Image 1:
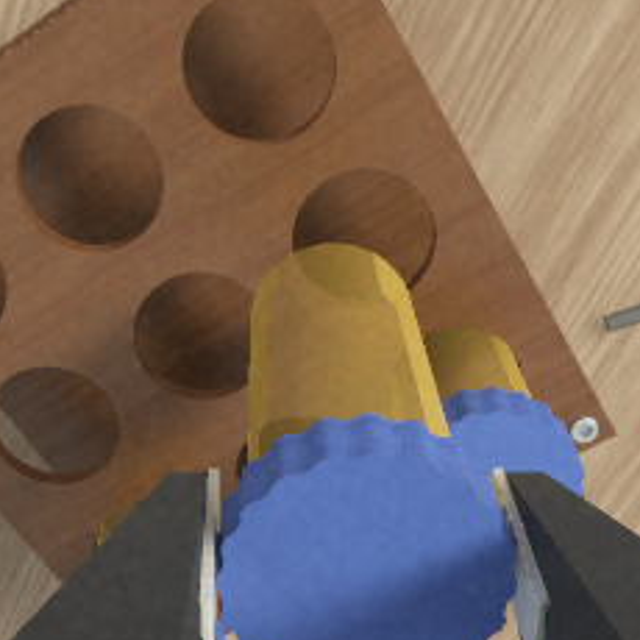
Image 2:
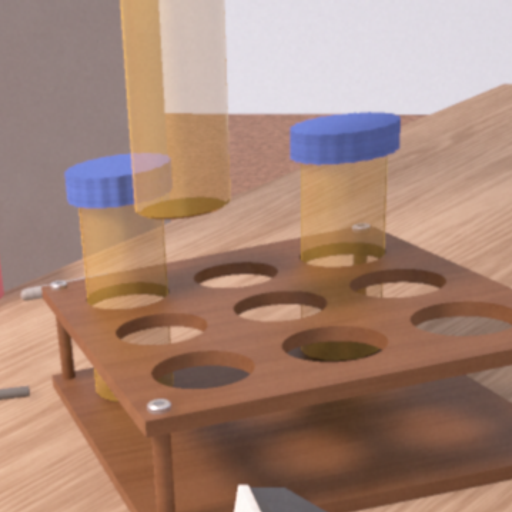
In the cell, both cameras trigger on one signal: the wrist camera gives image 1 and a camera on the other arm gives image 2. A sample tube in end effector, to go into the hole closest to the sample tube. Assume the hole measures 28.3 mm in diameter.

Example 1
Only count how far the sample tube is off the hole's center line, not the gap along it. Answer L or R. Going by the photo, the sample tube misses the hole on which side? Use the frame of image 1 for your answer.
L
